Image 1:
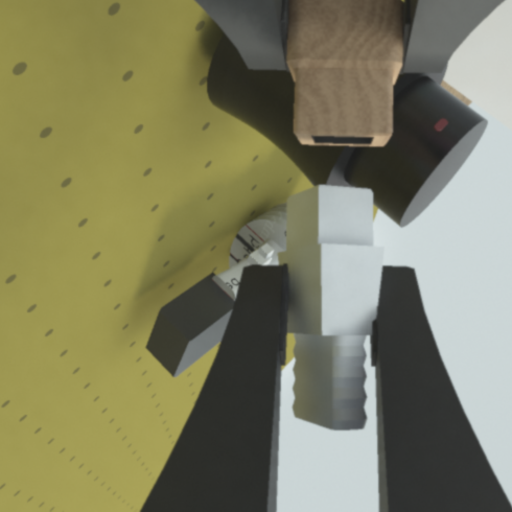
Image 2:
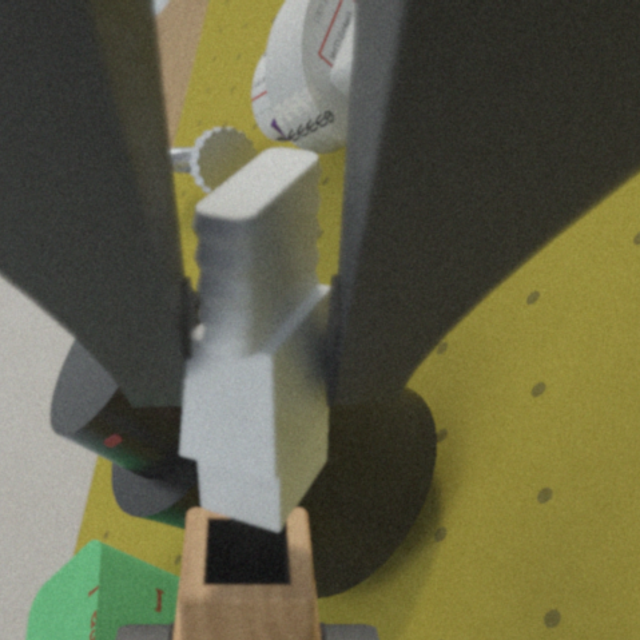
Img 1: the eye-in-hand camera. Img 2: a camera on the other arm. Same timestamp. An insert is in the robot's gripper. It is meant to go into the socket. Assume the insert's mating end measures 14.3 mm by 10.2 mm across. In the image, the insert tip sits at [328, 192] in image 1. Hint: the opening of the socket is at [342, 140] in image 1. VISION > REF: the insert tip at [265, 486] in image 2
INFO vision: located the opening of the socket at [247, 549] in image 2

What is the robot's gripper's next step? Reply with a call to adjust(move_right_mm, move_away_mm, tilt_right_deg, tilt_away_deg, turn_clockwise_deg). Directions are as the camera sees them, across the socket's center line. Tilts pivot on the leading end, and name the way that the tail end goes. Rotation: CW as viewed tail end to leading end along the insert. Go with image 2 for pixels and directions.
adjust(-2.3, -0.1, 1, 8, -26)

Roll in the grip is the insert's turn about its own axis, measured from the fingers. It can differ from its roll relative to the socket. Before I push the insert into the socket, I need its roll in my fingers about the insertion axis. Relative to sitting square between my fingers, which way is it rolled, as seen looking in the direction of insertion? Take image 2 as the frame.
Clockwise

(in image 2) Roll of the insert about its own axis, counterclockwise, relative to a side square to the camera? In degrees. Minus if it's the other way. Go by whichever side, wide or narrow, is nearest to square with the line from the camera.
-26
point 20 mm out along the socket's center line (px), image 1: [339, 253]
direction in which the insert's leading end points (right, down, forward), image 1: [0.01, -0.97, 0.25]
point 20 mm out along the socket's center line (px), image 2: [247, 409]
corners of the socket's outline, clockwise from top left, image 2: [207, 517], [286, 517], [291, 585], [202, 585]
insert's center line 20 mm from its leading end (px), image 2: [263, 345]
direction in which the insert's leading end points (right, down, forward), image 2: [0.03, 0.77, 0.64]
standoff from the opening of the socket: 9.5 mm
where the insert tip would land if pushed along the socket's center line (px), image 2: [265, 549]
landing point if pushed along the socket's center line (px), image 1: [329, 140]

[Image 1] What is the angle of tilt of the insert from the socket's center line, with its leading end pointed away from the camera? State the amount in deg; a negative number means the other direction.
8

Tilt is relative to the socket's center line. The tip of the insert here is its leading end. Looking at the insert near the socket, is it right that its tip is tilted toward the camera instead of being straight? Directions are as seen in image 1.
No

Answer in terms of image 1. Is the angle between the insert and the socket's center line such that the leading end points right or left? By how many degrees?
left, 1 degree
